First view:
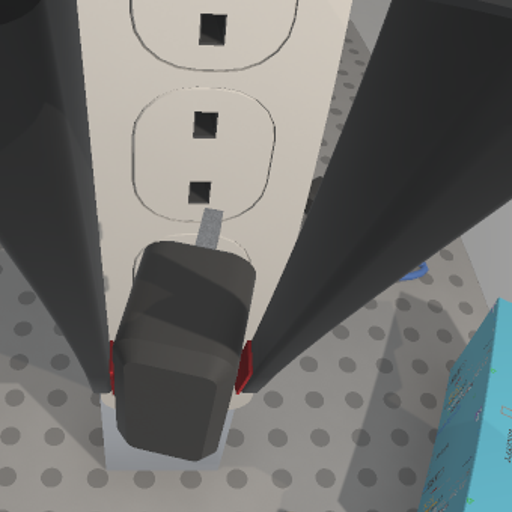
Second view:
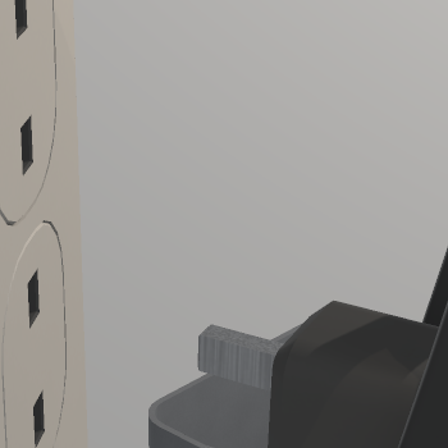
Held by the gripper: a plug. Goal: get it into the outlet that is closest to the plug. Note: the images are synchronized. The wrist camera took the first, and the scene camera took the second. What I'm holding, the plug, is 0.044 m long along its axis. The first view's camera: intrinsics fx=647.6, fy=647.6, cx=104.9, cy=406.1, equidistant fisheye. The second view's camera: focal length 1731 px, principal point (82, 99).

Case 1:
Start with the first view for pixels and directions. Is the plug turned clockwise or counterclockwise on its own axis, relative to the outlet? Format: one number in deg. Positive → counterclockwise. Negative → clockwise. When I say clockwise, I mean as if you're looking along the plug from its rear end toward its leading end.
0

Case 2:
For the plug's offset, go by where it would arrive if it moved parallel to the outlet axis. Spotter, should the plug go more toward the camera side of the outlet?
Yes

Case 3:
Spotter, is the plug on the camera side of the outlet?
No

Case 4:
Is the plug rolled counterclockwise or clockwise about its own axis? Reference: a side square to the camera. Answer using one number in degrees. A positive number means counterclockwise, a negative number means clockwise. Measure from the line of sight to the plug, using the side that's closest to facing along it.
4

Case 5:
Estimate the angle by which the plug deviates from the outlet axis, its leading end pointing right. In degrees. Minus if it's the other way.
15

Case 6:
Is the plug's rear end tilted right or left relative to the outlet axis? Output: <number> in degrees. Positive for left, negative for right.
15
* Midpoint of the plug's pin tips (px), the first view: (209, 251)
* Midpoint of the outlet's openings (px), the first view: (202, 160)
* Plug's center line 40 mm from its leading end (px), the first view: (171, 400)
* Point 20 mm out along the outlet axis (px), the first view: (209, 213)
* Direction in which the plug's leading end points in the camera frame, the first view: [0.27, -0.86, 0.44]
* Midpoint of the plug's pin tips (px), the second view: (199, 407)
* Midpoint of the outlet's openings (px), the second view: (36, 359)
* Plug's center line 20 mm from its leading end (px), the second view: (318, 442)
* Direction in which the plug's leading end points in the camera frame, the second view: [-0.87, -0.19, 0.45]
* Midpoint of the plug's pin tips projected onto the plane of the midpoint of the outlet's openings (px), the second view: (37, 390)
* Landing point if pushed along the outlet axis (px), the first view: (200, 177)
